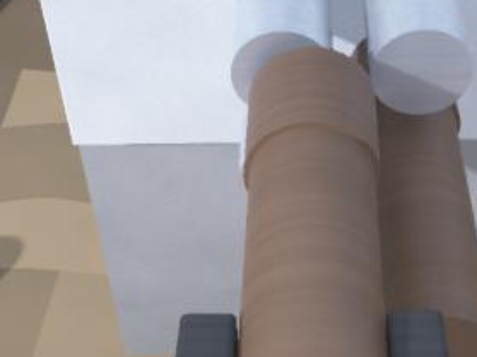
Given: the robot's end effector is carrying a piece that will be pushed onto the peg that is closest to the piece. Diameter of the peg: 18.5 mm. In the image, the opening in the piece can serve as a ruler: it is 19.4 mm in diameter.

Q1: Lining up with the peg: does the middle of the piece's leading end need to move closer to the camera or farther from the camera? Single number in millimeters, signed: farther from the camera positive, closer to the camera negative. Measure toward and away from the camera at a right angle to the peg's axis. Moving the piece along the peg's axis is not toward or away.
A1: -3.7

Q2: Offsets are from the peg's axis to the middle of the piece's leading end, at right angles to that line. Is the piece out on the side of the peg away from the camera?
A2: Yes

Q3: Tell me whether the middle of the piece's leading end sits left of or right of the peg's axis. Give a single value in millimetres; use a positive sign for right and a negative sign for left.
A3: 5.2

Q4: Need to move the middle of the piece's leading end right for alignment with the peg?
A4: no

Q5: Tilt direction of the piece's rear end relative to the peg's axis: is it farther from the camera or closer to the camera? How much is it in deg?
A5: 1° closer

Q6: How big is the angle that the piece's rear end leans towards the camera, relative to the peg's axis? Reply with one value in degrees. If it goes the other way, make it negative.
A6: 1

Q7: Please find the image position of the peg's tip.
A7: [282, 75]

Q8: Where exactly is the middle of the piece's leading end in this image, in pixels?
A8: [311, 98]

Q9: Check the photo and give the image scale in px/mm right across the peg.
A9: 5.6

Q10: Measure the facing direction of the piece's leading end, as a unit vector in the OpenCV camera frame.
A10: [-0.01, -0.69, 0.72]

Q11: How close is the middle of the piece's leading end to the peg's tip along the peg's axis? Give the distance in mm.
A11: 2.1 mm

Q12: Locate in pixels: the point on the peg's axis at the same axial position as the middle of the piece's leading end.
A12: [282, 82]

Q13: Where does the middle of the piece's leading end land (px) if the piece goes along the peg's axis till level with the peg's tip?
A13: [311, 91]

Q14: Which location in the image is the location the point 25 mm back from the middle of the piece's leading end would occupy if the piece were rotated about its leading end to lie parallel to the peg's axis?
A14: [314, 193]

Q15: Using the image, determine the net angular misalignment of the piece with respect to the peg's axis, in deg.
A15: 1
